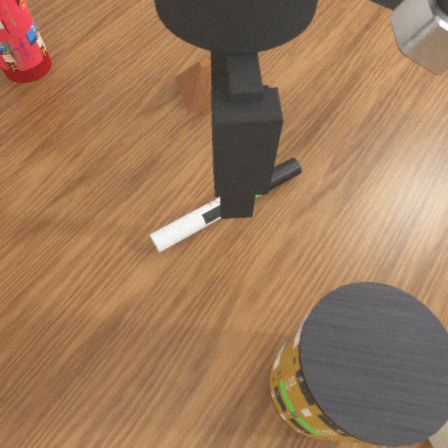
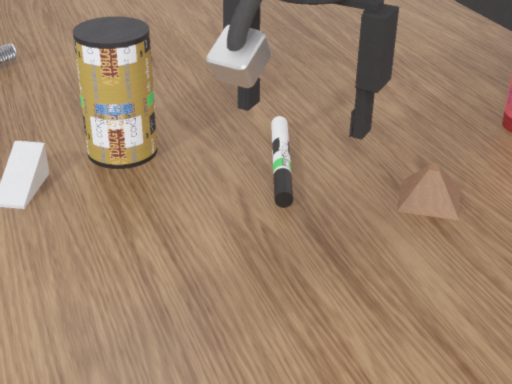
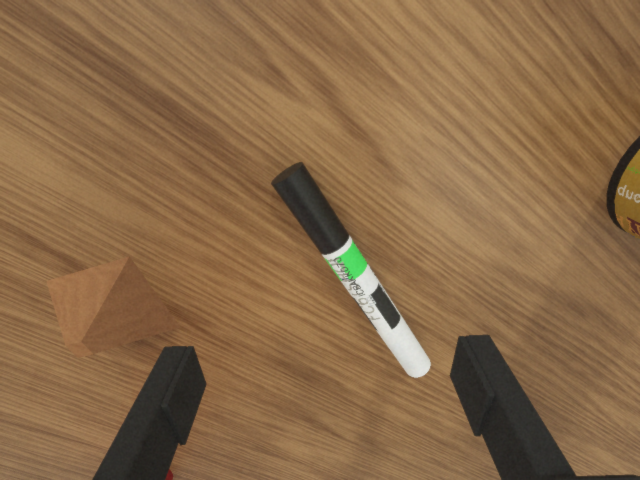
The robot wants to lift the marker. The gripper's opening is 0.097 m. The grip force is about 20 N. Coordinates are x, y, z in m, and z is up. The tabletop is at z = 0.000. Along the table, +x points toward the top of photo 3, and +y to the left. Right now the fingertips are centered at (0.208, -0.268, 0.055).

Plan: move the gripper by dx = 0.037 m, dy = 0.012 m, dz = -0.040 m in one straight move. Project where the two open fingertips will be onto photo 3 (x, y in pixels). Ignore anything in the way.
(186, 232) and (409, 222)

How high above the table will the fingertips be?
0.016 m

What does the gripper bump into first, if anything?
Nothing

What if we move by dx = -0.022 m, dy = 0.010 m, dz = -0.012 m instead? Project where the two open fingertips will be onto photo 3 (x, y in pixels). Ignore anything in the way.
(196, 377) and (411, 369)

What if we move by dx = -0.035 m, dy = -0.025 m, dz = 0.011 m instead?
(269, 444) and (507, 437)

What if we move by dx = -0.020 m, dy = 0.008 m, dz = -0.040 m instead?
(217, 326) and (401, 319)

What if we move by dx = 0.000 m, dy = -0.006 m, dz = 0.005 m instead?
(213, 375) and (475, 366)

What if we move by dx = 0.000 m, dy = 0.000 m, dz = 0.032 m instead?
(166, 454) and (493, 444)

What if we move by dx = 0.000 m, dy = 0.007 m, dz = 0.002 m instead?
(181, 368) and (436, 359)
